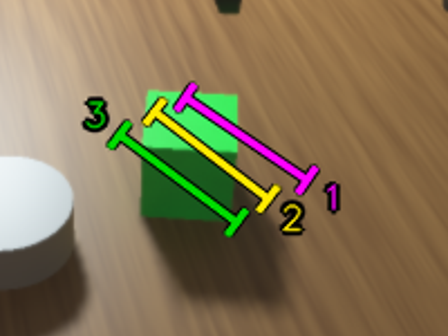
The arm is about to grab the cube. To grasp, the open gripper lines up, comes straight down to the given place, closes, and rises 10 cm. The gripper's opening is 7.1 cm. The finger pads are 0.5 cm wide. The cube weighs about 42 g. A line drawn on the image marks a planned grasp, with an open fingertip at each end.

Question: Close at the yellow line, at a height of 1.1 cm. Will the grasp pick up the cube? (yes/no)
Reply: no
